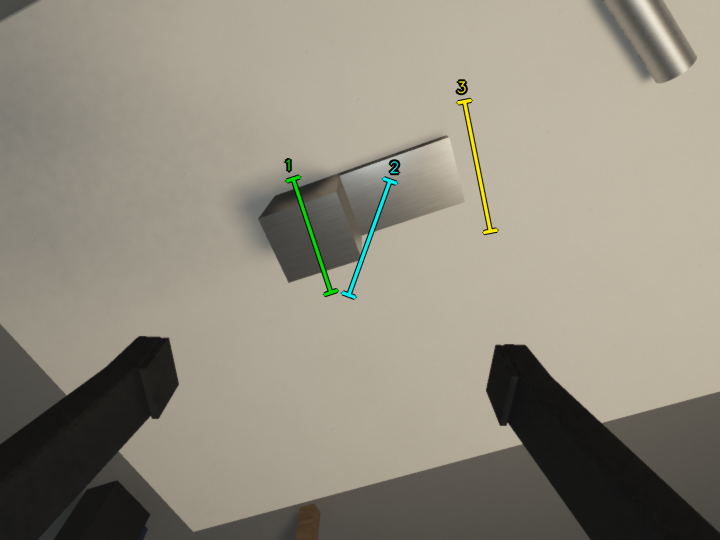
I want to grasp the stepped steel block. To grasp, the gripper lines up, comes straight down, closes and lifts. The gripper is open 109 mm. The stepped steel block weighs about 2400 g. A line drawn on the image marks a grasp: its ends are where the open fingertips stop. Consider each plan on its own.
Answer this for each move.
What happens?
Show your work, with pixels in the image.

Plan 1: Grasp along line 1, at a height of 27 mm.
Open fingertips: [293, 178] and [330, 292]
Way in: clear.
The fingers overlap it by 39 mm from their tips.
Width at the pads: 60 mm
Once gripped, the pads press on it about 5° from head-on.
Weight: about 2400 g
Center of mass: [336, 216], 26 mm horizontally from the middle of where it's gripped
That's more twist than the pads can resist.
Answer: It swings in the fingers, since they grip too far from its center of mass.

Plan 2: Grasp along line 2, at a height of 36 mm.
Open fingertips: [348, 295] and [389, 180]
Way in: clear.
The fingers overlap it by 30 mm from their tips.
They meet a corner or a slope.
That's too steep for friction to hold.
Answer: It slips out of the fingers as they lift.
